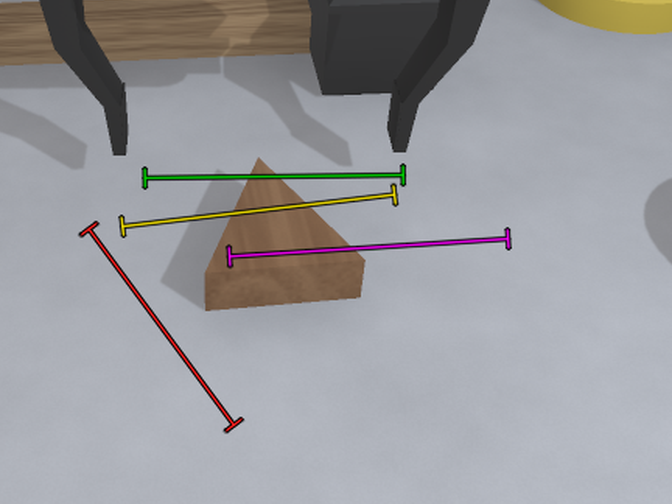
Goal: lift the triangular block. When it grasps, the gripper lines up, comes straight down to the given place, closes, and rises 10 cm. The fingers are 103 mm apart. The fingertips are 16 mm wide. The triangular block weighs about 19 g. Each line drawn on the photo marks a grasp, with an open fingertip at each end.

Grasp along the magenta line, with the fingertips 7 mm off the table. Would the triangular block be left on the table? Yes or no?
Yes
